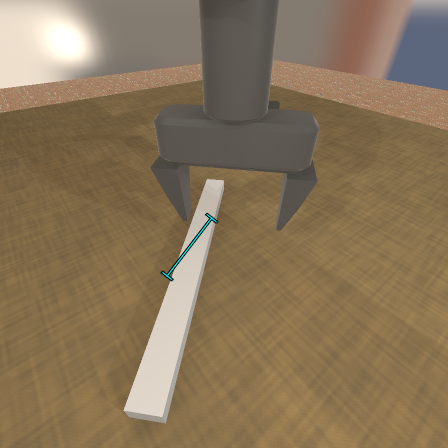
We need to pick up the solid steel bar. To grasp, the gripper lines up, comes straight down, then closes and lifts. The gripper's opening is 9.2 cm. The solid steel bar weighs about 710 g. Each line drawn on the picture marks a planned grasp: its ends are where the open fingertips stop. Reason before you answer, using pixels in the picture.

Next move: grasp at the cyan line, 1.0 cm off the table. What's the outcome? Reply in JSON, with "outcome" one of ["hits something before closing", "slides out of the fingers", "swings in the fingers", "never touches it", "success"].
Open fingertips: (167, 275) and (211, 218)
Way in: a finger hits the solid steel bar at (206, 214).
Answer: {"outcome": "hits something before closing"}
